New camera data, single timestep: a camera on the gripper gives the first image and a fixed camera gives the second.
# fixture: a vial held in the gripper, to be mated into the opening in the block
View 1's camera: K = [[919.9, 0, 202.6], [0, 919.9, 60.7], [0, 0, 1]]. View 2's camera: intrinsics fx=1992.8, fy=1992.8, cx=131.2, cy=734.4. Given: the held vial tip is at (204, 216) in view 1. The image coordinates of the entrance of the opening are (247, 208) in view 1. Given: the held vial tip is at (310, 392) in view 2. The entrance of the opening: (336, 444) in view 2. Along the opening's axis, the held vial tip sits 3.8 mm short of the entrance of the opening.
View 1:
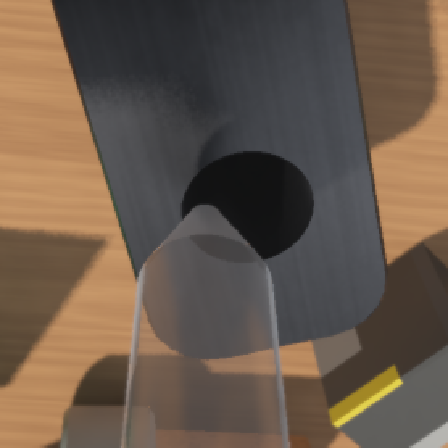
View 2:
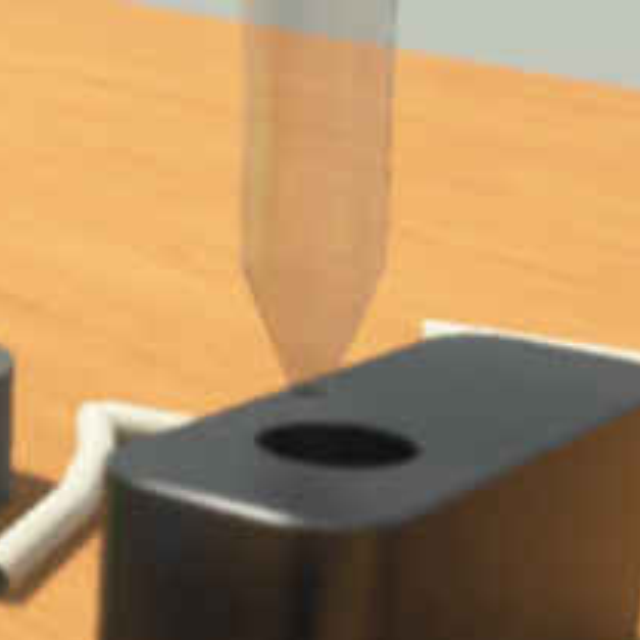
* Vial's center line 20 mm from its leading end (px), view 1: (204, 337)
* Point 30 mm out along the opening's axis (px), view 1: (284, 391)
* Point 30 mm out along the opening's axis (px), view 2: (365, 131)
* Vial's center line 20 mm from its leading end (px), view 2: (314, 187)
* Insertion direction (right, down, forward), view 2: [-0.05, 0.91, 0.42]
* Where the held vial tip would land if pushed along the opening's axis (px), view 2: (307, 428)
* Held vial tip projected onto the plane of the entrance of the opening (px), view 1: (202, 199)

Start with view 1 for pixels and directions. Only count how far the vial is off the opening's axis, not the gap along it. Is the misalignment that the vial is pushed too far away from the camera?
No

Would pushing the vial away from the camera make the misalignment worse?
No

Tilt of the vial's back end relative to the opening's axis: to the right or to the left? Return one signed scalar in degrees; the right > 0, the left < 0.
-4

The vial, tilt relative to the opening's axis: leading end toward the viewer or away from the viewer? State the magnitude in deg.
0°

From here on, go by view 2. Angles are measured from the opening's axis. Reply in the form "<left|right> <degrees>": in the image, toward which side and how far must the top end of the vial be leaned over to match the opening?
right 4

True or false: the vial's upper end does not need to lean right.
false
